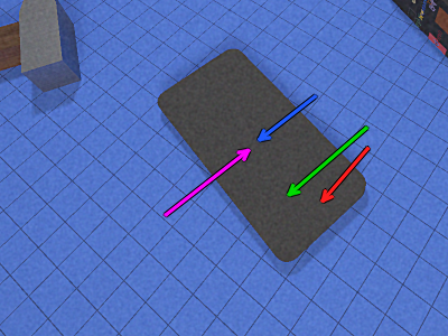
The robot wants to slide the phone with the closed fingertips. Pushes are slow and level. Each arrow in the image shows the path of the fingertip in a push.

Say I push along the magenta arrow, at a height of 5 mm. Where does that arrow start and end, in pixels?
From (165, 214) to (248, 150)

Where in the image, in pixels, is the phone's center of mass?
(256, 141)

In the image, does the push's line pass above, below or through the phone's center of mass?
Through it

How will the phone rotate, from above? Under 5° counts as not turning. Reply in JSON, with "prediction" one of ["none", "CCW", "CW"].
{"prediction": "none"}
